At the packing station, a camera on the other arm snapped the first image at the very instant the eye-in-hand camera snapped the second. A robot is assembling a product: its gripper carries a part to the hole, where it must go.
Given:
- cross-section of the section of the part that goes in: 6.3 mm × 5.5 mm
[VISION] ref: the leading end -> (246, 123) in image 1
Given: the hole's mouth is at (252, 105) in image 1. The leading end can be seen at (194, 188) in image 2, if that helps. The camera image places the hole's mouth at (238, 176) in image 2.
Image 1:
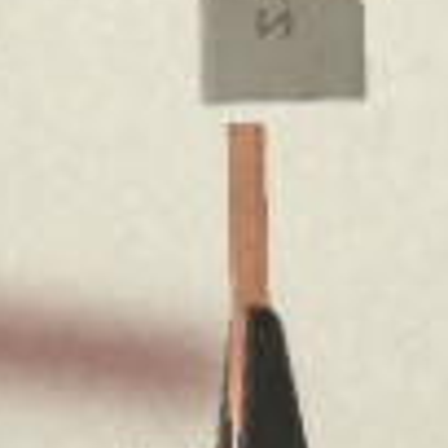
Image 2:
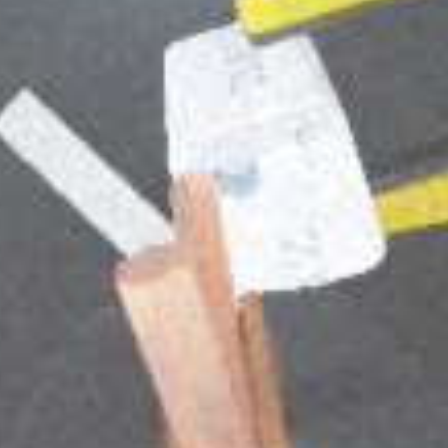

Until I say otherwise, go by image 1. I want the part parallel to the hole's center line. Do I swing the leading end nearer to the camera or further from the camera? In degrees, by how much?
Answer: nearer, 0.7 deg
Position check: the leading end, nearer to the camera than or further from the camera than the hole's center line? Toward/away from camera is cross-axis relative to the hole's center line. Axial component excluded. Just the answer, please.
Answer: further
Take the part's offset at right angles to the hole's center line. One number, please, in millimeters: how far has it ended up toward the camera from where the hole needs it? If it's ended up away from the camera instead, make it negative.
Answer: -5.6 mm
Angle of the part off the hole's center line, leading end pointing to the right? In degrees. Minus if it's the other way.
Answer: 0.4
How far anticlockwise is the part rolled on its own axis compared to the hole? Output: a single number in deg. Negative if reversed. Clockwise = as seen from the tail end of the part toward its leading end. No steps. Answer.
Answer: 0.9
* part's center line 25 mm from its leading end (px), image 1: (249, 281)
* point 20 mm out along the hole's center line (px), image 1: (255, 234)
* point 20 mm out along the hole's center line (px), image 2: (252, 251)
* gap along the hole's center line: 2.8 mm
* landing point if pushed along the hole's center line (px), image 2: (193, 179)
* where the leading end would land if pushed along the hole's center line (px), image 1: (245, 105)
